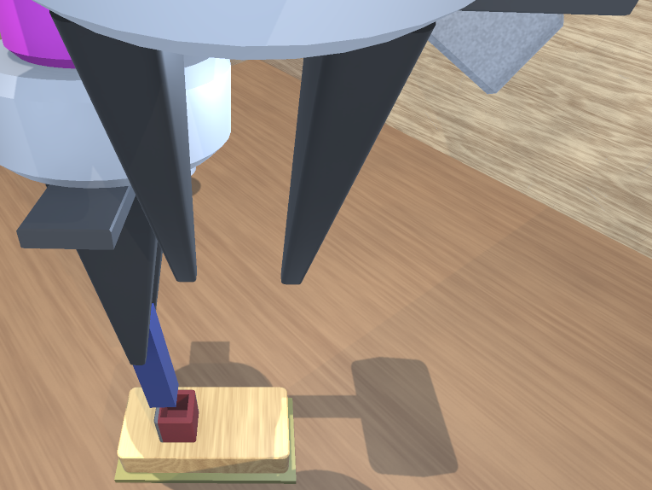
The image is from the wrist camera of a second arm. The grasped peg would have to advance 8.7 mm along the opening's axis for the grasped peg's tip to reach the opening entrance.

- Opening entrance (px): [174, 405]
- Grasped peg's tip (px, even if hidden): [164, 396]
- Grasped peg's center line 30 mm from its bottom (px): [152, 361]
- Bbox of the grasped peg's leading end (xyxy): [151, 386, 177, 407]
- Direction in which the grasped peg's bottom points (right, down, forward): [0.08, 0.70, 0.71]
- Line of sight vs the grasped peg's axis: 35 degrees
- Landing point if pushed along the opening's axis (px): [167, 405]
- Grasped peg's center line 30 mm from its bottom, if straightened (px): [155, 361]
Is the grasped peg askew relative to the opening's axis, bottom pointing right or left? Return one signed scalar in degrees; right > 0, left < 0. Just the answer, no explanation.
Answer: 3
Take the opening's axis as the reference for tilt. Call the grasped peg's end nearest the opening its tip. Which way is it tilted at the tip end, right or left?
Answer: right
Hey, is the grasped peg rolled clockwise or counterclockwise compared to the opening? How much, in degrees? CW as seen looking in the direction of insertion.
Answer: Counterclockwise, 1 degree
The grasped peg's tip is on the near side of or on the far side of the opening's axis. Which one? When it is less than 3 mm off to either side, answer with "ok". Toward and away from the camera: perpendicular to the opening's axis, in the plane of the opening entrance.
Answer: ok
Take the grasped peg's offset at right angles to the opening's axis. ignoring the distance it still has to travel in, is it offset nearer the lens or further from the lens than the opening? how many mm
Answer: further from the lens, 1.4 mm
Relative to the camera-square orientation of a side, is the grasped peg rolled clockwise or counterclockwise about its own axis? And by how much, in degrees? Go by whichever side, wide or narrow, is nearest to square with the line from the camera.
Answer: Clockwise, 23 degrees
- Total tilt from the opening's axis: 3 degrees
